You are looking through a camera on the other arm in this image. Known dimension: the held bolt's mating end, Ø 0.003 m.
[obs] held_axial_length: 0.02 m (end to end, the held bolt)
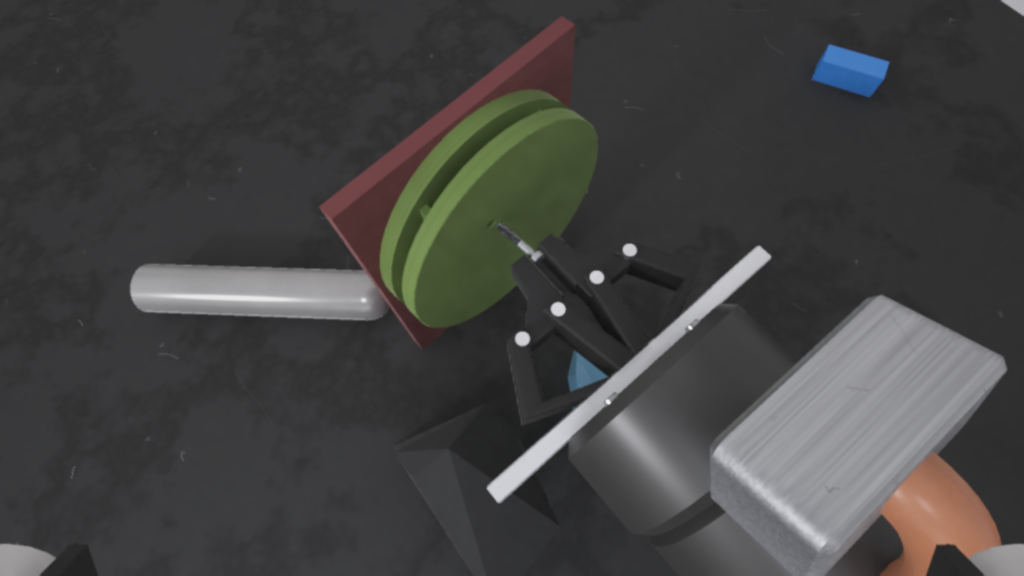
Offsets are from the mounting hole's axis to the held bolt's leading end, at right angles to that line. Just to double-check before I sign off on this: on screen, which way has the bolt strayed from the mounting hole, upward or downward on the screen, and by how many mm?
Upward, 1.4 mm
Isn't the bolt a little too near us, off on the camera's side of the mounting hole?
Yes
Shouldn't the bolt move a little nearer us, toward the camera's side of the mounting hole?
No
